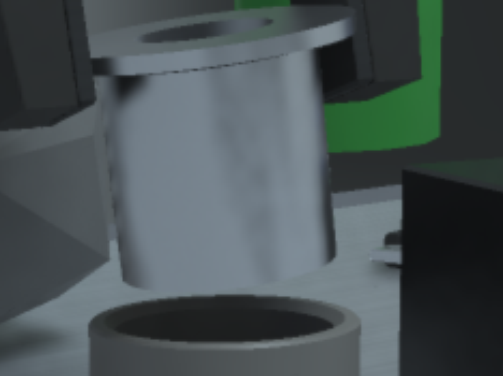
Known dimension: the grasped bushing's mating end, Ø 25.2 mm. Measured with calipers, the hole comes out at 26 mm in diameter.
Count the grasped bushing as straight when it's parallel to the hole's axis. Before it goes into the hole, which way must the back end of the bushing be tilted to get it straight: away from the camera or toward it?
The back end must be tilted 3° away from the camera.
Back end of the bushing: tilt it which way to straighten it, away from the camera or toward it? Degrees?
Away from the camera, 3°
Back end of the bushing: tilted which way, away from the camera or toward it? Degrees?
Toward the camera, 3°
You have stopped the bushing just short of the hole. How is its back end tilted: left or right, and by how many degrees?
Left, 6°
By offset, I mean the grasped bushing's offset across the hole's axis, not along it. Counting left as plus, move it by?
0.6 mm
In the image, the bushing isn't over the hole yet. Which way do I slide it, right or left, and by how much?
Left, 0.6 mm
